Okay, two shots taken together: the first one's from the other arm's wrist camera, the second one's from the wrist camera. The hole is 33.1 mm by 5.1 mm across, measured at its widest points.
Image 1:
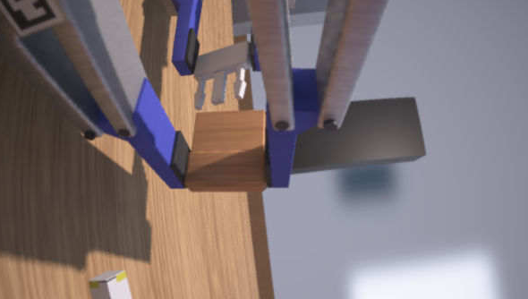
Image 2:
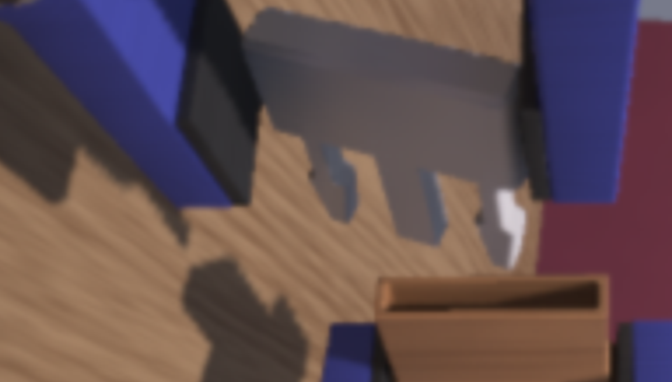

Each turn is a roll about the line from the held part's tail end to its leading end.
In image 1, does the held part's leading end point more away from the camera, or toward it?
Toward

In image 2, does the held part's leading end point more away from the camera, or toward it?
Away

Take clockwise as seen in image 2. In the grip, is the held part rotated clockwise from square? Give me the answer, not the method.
Yes

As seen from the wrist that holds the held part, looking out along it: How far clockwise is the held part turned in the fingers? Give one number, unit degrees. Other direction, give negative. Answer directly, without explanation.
18.4

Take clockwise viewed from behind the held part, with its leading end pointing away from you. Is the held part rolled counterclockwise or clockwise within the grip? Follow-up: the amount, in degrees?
18.4° clockwise

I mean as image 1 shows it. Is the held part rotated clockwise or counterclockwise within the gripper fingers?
Counterclockwise
